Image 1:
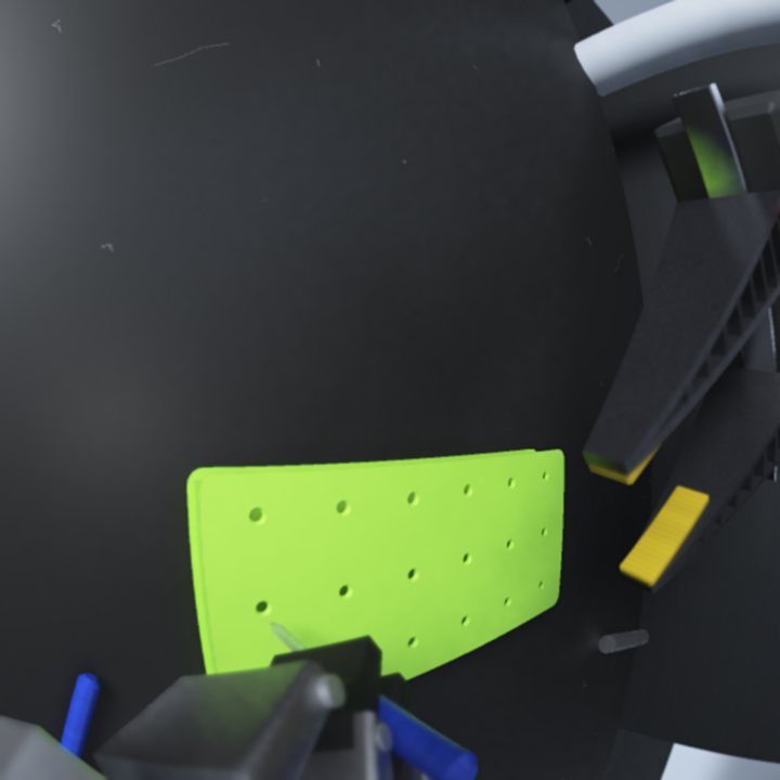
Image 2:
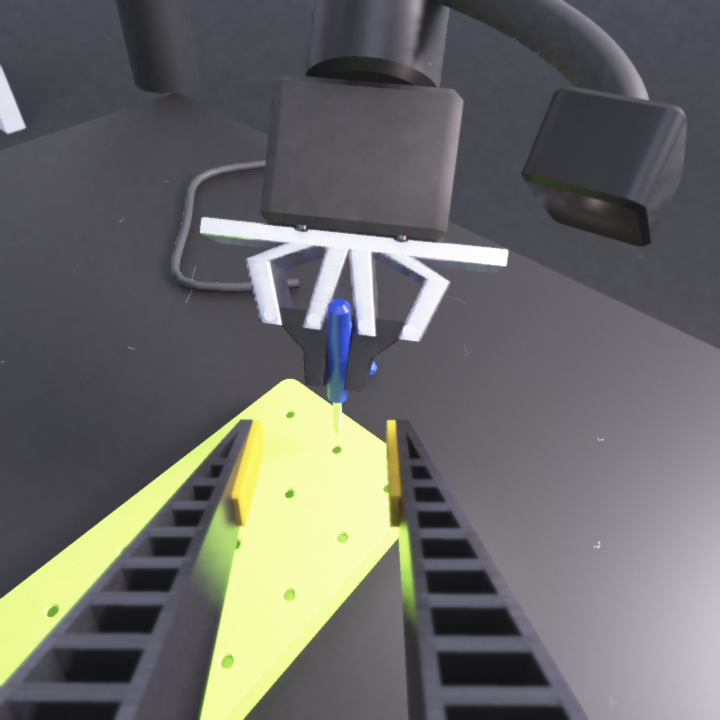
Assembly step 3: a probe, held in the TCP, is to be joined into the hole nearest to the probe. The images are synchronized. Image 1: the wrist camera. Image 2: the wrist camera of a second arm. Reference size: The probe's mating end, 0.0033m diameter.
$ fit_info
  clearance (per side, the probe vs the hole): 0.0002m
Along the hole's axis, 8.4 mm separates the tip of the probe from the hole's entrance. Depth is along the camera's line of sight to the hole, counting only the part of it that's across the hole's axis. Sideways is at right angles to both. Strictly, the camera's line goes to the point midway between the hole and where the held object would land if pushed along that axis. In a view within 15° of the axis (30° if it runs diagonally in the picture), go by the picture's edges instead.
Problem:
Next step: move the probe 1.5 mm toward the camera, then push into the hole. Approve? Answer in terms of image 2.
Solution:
Yes. It's already straight, so go ahead.
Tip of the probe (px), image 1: [270, 622]
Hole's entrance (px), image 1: [263, 608]
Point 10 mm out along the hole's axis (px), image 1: [277, 621]
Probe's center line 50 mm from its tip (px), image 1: [380, 717]
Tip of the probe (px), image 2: [336, 434]
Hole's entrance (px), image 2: [335, 449]
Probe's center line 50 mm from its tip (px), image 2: [338, 350]
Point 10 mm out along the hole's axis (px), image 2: [336, 435]
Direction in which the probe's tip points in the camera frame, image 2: [-0.04, 0.68, 0.73]
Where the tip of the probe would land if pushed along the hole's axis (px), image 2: [336, 446]
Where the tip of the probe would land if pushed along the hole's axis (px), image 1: [259, 611]
